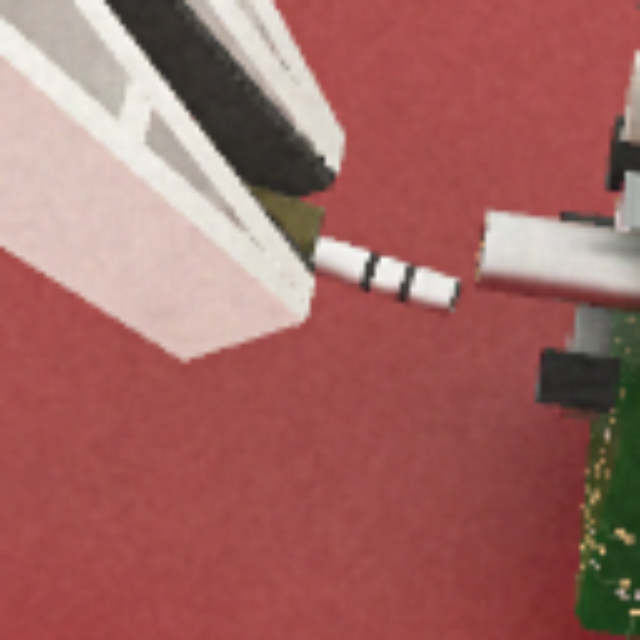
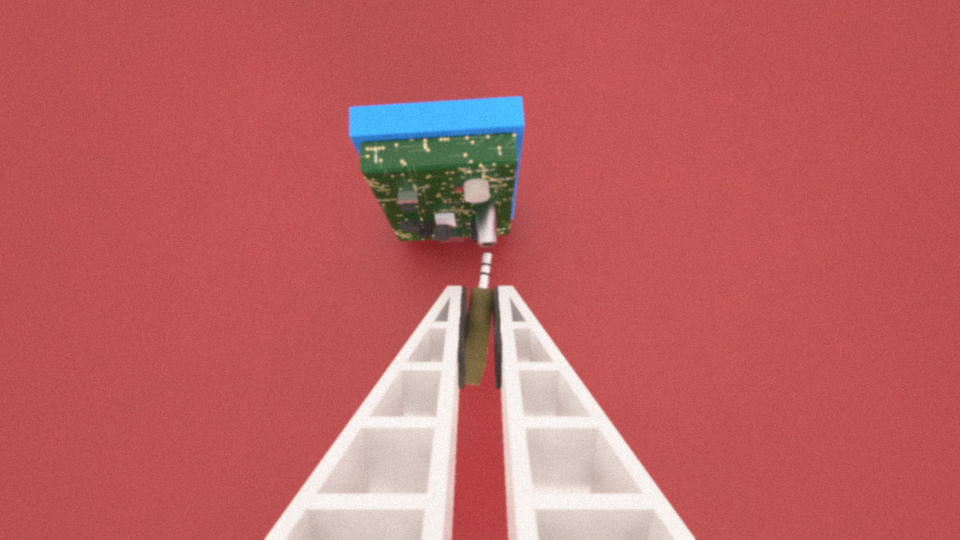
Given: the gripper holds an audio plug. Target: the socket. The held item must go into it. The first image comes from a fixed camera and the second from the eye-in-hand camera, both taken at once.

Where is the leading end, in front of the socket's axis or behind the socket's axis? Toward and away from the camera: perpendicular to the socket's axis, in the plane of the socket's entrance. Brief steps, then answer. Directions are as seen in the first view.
The first view: leading end at (457, 299), socket at (481, 249)
The second view: leading end at (487, 253), socket at (487, 244)
Let g be the gap along the axis, d the offset away from the first view's camera, and s the offset downward in the first view
s ≈ 4.7 mm
In the first view it looks 1.4 mm out along the axis: 1.0 g + 0.06 d = 1.4
In the second view it looks -0.2 mm across the axis (right is positive): -0.68 d + 0.73 s = -0.2
Solving: g = 1.1 mm, d = 5.3 mm
Answer: Behind
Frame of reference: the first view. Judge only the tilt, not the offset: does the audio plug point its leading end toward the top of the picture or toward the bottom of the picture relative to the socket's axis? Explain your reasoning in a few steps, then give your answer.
Leading end at (457, 299)
10 mm back along its center line: (351, 266)
If it were straight, that would be at (347, 282)
The difference has a component of 16.8 px toward the top of the picture
At about 11.09 px/mm, that's 16.8 / 11.09 = 1.5 mm
Its rear end leans asin(1.5 / 10) = 9° that way, so its leading end points toward the bottom of the picture
Answer: Down
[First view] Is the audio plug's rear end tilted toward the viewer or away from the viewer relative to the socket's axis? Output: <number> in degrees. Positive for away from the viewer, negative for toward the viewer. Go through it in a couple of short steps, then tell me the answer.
If it were straight, the audio plug would be seen about 87° from end-on
It's seen about 93° from end-on
Its rear end leans 93 - 87 = 6° away from the viewer, so its leading end points toward the viewer
Answer: +6
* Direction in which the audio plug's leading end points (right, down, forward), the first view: [0.93, 0.30, -0.21]
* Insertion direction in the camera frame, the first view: [0.98, 0.15, -0.11]
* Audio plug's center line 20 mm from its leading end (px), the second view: (480, 306)
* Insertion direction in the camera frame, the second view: [-0.06, -0.97, 0.24]
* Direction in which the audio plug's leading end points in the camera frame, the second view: [0.13, -0.96, 0.26]
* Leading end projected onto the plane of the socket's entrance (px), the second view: (487, 250)
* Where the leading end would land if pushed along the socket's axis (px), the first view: (470, 301)
